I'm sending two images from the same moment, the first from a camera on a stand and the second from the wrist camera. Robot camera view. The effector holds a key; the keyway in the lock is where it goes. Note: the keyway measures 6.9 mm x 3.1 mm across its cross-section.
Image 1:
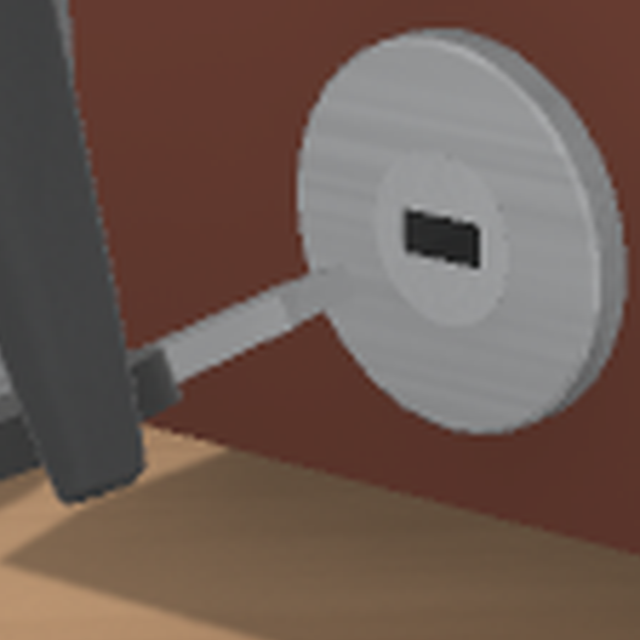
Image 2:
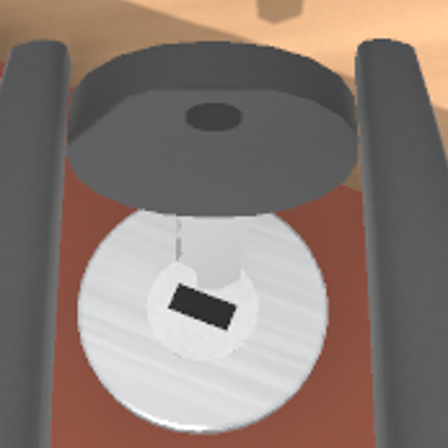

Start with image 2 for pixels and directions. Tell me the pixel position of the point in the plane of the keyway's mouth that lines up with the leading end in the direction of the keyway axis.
(208, 303)
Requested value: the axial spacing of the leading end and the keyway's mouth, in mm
9.3
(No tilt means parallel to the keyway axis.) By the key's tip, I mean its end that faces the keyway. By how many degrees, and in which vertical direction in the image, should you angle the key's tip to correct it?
3° up
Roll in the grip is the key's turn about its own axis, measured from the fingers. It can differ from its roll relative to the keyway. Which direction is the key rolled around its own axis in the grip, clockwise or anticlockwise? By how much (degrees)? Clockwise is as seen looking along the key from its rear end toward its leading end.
0°
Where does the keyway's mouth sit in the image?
(202, 307)
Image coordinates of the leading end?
(207, 279)
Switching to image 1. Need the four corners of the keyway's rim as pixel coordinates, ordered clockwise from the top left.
(402, 207), (478, 224), (481, 269), (404, 252)
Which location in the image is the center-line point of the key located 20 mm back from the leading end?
(124, 381)
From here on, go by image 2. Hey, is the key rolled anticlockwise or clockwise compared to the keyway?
Anticlockwise
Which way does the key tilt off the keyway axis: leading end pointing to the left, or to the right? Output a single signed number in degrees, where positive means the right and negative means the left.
-1
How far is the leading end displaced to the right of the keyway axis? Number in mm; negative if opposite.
0.6
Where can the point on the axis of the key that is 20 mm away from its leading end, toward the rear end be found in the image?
(210, 196)
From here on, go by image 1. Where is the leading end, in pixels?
(341, 281)
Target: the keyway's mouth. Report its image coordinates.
(441, 238)
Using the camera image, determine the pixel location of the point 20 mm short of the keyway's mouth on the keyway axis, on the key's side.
(230, 315)
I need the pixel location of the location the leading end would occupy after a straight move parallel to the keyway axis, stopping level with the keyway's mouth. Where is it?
(437, 246)
